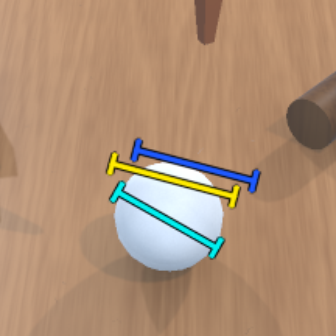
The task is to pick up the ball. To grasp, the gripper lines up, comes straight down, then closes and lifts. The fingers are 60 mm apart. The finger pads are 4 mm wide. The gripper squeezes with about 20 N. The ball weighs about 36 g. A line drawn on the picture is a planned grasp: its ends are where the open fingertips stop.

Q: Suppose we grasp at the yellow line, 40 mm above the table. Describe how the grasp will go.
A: It slips out of the fingers as they lift.
